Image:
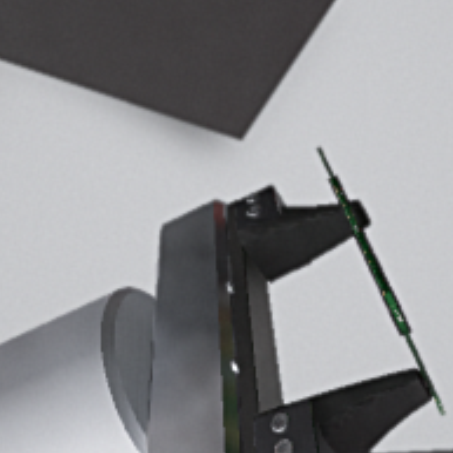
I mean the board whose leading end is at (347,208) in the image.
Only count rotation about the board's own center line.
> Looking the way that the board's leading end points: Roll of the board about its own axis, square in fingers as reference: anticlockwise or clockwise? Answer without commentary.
clockwise
